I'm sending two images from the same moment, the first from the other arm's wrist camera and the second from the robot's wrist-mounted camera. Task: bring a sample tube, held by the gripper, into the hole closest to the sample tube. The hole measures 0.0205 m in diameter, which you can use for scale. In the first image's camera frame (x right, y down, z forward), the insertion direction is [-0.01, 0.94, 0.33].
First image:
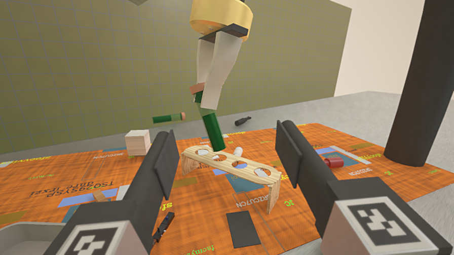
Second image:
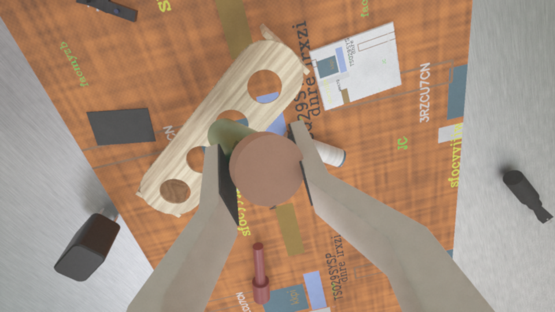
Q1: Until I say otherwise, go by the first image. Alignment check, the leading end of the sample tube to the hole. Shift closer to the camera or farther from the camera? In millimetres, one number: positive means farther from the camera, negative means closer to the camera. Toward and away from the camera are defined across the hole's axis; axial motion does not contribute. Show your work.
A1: The first image: tip at [219, 149], hole at [219, 157]
The second image: tip at [224, 135], hole at [231, 125]
Let g be the gap along the axis, d the offset away from the first image's camera, and s the offset to the right in the first image
s ≈ 0.4 mm
In the first image it looks 10.6 mm out along the axis: 0.88 g + 0.48 d = 10.6
In the second image it looks -3.7 mm across the axis (right is positive): 1.0 d + 0.03 s = -3.7
Solving: g = 14.1 mm, d = -3.7 mm
=> 3.7
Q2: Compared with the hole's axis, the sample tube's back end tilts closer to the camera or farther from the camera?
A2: Farther
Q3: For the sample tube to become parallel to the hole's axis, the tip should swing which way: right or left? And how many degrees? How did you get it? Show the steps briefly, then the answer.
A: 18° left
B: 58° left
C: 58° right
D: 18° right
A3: Tip at [219, 149]
50 mm back along its center line: [207, 113]
If it were straight, that would be at [219, 112]
The difference has a component of 12.1 px left
At about 0.8 px/mm, that's 12.1 / 0.8 = 15.1 mm
Its back end leans asin(15.1 / 50) = 18° that way, so its tip points right
=> A
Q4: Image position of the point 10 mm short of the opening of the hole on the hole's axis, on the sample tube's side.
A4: [219, 151]
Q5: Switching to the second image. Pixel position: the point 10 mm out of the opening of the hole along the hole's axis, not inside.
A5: [231, 132]
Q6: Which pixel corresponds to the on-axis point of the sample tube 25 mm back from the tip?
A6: [233, 141]
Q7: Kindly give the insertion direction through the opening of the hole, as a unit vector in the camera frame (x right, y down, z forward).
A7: [-0.10, -0.48, 0.87]
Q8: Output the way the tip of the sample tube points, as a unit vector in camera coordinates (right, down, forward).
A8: [-0.33, -0.19, 0.93]
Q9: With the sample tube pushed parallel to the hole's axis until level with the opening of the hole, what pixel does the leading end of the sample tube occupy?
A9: [225, 125]
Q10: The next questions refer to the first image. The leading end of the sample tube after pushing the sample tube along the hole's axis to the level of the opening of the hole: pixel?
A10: [219, 158]
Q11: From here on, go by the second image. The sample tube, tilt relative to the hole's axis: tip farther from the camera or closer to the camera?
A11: Farther
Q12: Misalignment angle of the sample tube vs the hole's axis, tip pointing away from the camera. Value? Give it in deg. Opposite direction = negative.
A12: 19
